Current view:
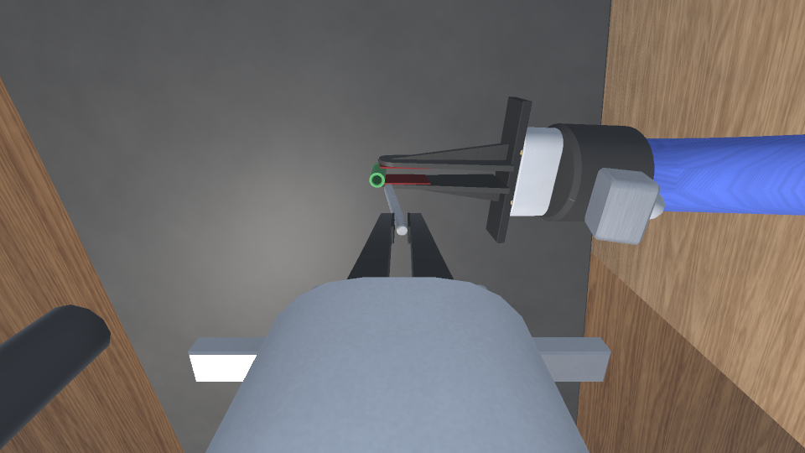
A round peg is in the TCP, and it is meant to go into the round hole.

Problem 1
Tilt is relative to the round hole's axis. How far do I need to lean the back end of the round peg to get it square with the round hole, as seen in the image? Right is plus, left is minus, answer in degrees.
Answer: -8°
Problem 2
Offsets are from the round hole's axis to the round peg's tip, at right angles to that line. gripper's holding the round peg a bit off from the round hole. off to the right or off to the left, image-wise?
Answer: to the right
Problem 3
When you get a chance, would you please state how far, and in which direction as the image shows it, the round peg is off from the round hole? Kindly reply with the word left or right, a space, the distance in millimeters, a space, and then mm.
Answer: right 7.3 mm
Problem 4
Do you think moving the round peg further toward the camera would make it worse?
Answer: No
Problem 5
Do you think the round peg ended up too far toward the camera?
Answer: No
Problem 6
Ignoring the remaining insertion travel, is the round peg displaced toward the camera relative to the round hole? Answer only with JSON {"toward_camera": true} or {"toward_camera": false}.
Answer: {"toward_camera": false}
